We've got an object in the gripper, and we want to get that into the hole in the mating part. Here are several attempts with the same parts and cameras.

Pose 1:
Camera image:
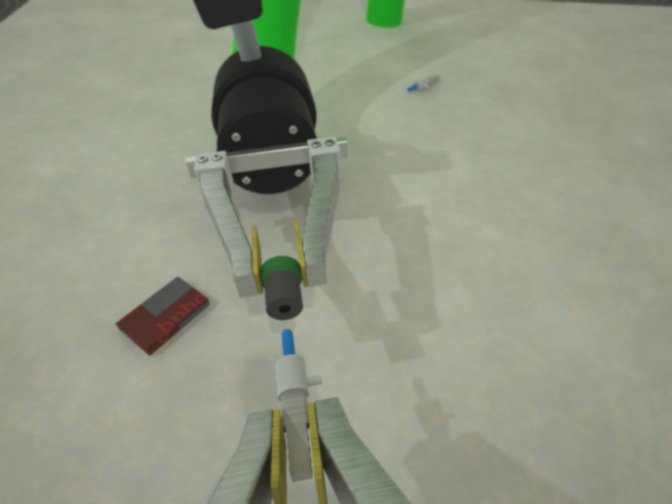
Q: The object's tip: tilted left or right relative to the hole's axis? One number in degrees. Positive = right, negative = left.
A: 0

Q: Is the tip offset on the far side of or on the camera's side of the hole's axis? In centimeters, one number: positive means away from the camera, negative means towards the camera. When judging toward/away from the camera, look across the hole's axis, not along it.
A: 0.0

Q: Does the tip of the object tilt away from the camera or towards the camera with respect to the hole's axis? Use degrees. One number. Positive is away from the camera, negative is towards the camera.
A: 0

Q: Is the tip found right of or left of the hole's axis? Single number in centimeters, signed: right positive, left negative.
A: 0.0
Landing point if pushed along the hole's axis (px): (284,309)

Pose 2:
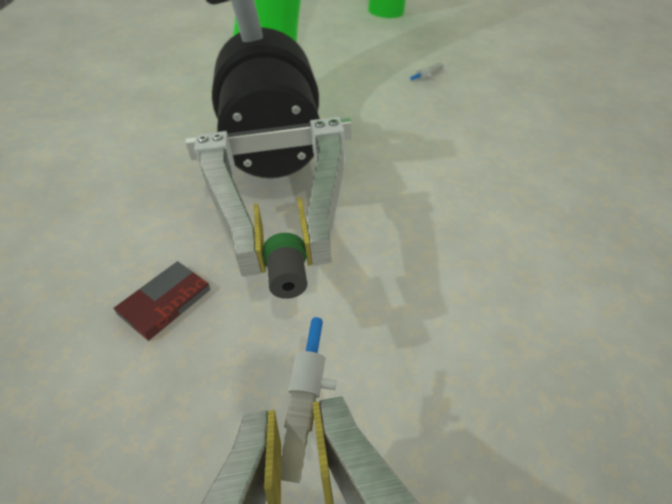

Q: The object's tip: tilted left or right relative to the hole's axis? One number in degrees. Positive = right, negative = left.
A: 18

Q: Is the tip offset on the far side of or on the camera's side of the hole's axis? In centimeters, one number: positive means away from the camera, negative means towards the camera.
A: 0.2

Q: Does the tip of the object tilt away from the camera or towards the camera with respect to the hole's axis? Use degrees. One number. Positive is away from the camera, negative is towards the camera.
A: -17

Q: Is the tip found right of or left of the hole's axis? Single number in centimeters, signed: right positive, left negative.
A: 0.9
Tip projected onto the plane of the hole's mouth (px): (311,286)

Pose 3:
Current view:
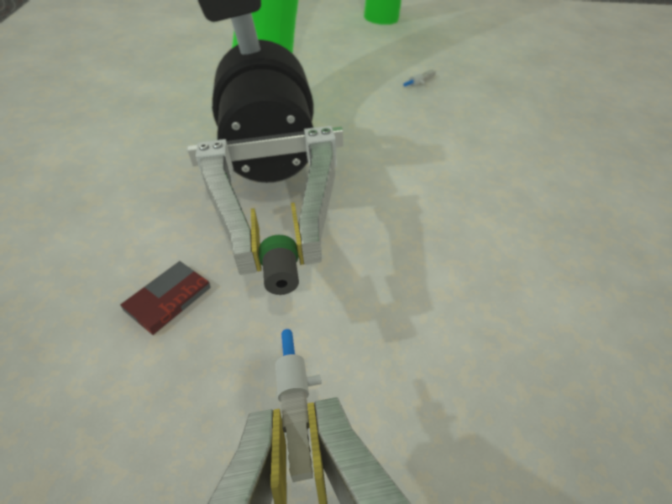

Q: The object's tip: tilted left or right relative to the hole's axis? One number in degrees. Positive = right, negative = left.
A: 0

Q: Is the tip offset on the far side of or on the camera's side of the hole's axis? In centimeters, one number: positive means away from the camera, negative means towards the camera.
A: 0.0

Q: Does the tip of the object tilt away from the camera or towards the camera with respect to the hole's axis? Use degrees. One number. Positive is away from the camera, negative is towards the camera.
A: 0

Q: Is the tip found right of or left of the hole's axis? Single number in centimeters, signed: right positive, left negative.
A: 0.0
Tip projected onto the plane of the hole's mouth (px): (281,283)

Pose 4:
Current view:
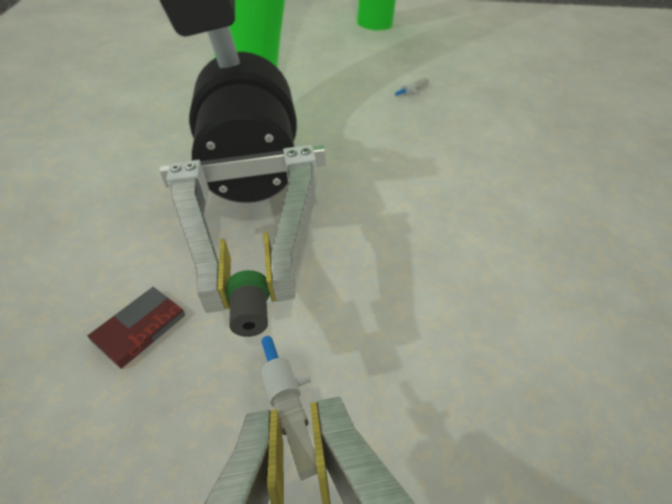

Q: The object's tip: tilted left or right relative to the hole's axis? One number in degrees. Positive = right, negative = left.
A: -11

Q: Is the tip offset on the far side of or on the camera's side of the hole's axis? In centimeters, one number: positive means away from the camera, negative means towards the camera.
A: -0.1

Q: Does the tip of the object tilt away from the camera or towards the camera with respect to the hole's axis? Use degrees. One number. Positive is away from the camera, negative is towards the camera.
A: 4

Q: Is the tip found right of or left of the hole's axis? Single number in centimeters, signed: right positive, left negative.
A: 0.7
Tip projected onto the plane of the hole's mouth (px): (265,323)
